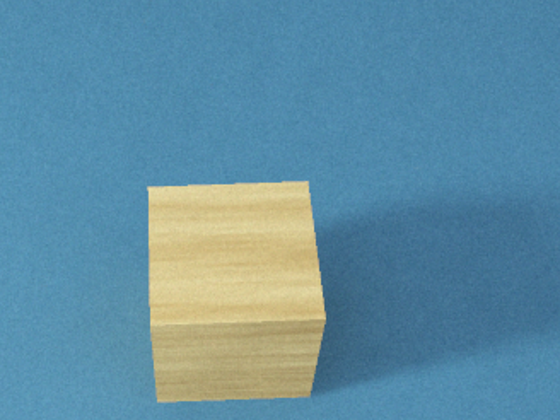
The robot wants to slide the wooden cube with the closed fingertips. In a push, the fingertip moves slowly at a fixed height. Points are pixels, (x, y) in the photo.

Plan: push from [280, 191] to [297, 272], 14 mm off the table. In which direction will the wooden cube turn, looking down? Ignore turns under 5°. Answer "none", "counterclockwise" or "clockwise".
clockwise

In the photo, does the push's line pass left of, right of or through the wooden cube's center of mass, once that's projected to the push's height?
Right of it

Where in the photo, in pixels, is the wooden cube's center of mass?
[230, 294]

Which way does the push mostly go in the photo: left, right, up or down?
down
